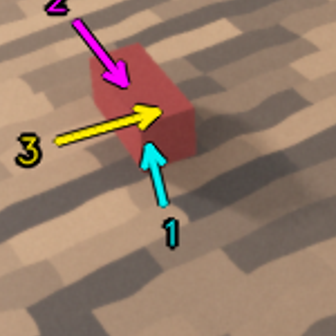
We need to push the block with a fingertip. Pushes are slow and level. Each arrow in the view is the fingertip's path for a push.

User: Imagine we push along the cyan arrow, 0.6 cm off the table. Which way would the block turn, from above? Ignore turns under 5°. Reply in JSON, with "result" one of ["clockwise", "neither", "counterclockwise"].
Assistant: {"result": "neither"}

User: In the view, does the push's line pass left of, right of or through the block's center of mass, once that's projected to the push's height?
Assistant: Through it

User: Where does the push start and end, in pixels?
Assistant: From (163, 203) to (149, 146)
